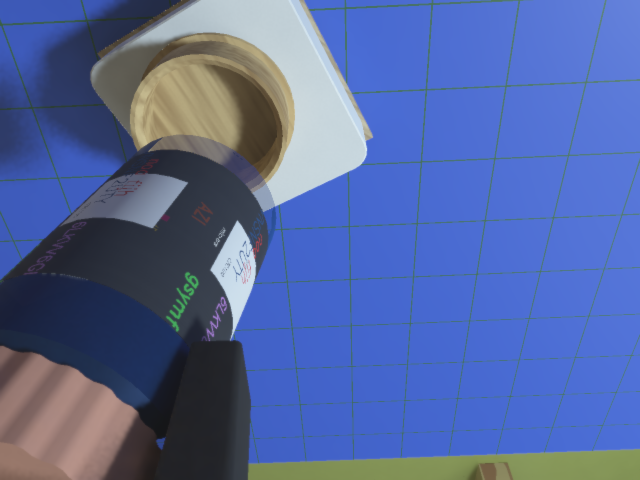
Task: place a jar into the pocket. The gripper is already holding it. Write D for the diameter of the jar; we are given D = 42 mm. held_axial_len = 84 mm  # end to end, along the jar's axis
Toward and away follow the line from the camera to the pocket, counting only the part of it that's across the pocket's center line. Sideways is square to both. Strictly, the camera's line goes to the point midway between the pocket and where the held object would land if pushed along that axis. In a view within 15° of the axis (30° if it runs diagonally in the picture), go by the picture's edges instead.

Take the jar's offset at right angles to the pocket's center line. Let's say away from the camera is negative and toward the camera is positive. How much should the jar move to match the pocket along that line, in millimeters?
+1.3 mm

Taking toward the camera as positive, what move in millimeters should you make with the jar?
1.3 mm

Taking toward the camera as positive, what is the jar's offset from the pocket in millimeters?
-1.3 mm

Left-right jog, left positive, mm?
5.3 mm

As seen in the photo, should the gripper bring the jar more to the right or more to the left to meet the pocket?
It should bring it more to the left.

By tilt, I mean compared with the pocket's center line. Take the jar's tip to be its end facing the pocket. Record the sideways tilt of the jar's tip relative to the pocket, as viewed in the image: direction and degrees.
Right, 8°
